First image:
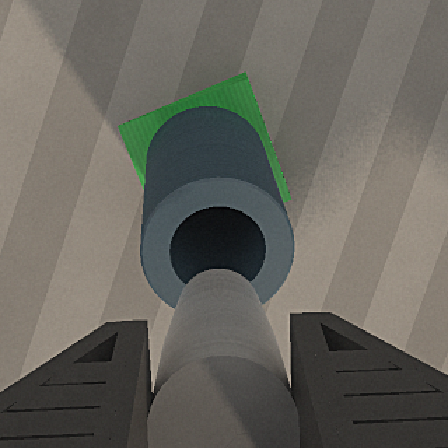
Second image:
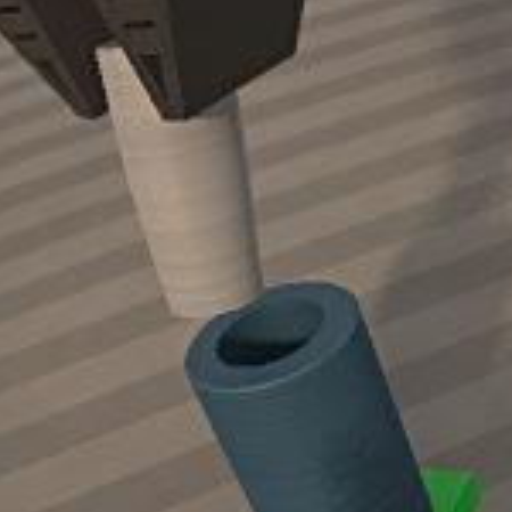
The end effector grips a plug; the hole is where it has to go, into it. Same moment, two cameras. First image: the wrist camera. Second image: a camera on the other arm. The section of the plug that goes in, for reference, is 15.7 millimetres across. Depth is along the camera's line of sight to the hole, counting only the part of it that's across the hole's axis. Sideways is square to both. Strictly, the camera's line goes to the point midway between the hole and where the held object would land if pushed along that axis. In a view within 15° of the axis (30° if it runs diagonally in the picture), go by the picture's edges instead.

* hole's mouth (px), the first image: (217, 251)
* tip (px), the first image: (218, 309)
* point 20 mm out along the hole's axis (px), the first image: (227, 322)
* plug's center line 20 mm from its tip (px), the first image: (221, 368)
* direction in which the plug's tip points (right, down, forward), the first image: [0.00, 0.00, 1.00]
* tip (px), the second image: (217, 298)
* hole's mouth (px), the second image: (269, 332)
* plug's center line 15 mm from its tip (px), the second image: (192, 189)
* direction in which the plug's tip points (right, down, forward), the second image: [0.13, 0.91, 0.39]
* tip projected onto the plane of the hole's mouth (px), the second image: (240, 352)
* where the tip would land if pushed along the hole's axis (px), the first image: (215, 279)
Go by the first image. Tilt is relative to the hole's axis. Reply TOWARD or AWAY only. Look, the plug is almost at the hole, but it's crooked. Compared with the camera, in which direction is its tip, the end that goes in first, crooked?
AWAY
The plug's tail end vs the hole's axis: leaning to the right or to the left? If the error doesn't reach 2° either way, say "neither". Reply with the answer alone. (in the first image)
neither
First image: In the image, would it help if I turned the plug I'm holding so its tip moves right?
No
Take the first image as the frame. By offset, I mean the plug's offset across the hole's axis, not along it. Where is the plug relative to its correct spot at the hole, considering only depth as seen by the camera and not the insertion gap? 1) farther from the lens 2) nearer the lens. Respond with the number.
1
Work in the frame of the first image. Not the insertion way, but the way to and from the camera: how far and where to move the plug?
5.0 mm closer to the camera
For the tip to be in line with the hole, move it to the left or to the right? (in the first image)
right
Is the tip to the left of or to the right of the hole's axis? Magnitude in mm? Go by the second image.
left, 4.7 mm
